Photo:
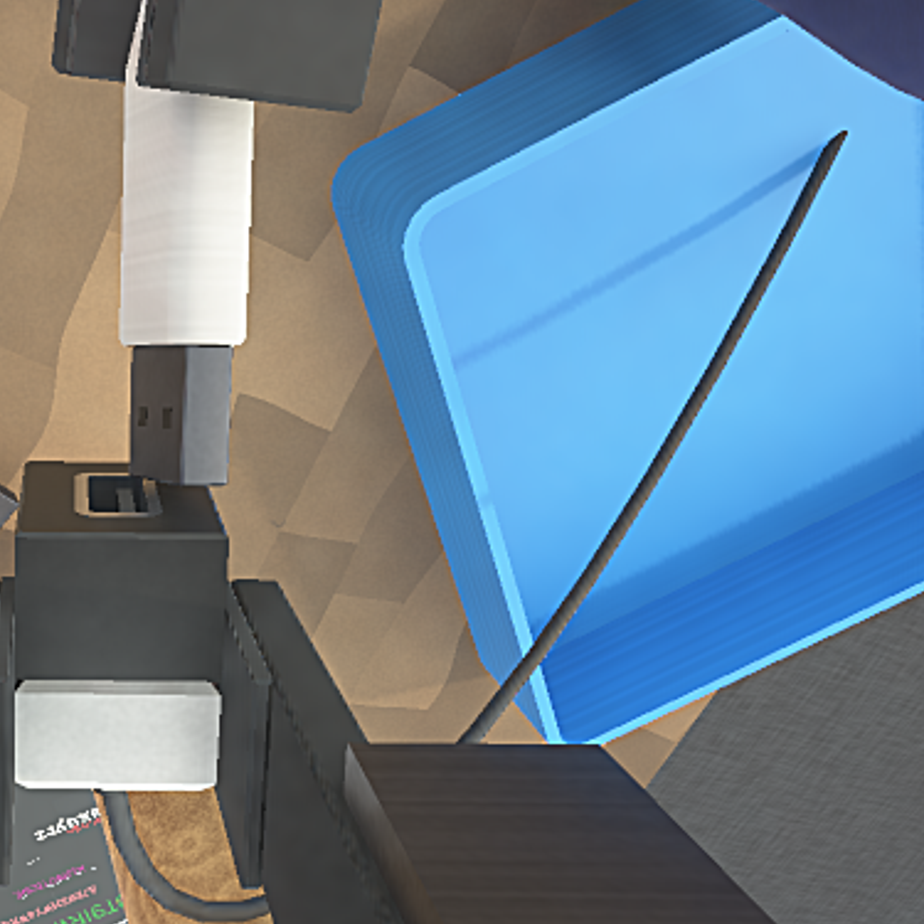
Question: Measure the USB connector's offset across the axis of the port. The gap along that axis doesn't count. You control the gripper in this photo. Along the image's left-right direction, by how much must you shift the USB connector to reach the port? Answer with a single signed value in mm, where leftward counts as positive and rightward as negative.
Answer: +5.3 mm

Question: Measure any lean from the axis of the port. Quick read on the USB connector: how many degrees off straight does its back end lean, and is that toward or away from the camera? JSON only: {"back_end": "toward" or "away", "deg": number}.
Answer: {"back_end": "away", "deg": 10}

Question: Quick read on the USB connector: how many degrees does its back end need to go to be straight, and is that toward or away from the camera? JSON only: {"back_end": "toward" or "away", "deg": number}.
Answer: {"back_end": "toward", "deg": 10}
